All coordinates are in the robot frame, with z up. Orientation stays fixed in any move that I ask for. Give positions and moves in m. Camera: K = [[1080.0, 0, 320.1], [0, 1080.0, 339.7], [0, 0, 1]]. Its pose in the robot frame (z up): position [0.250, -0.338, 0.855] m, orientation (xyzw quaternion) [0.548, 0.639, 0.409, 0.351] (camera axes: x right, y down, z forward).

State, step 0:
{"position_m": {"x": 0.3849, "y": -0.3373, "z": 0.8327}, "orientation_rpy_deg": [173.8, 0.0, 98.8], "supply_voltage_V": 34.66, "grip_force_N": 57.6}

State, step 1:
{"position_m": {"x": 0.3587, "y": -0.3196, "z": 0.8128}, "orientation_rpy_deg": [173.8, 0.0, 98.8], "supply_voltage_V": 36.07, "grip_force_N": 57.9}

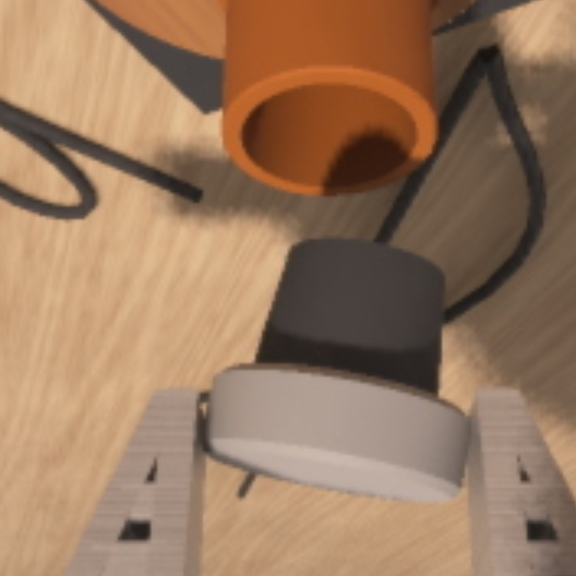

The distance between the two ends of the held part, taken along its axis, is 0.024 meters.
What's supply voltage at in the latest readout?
36.07 V
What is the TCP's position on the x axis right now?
0.3587
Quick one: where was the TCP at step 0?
{"x": 0.3849, "y": -0.3373, "z": 0.8327}
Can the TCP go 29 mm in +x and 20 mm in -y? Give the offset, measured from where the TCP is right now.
{"x": 0.0290, "y": -0.0200, "z": 0.0000}
